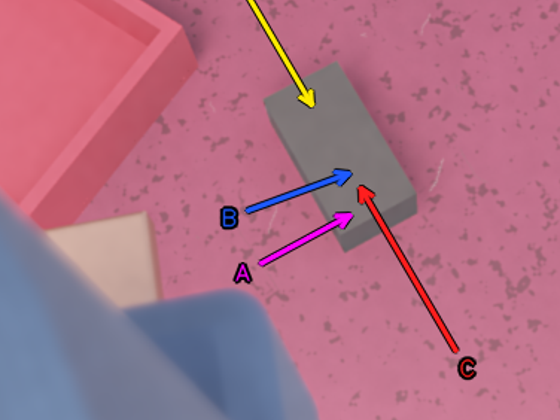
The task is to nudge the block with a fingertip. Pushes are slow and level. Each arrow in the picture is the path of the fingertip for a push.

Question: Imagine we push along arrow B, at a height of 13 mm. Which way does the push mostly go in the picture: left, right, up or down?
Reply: right

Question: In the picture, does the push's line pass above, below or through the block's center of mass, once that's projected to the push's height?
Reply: Below it

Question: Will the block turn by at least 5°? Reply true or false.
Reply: true
